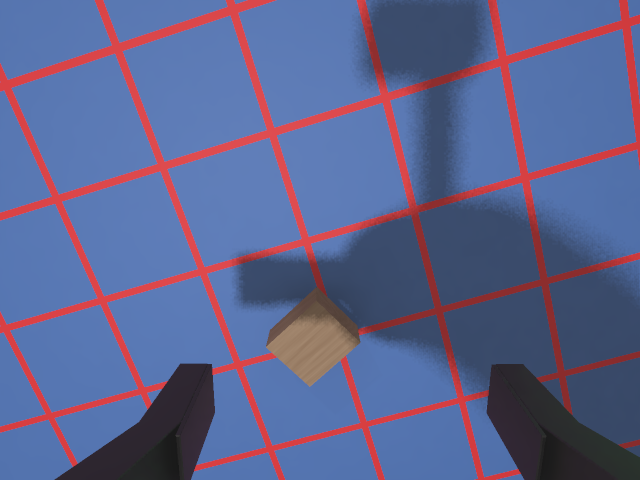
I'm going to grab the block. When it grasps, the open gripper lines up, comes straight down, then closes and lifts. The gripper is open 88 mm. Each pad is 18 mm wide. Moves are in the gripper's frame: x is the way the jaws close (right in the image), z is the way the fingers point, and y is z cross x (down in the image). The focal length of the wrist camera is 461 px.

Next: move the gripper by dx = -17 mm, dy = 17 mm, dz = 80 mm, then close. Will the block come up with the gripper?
Yes
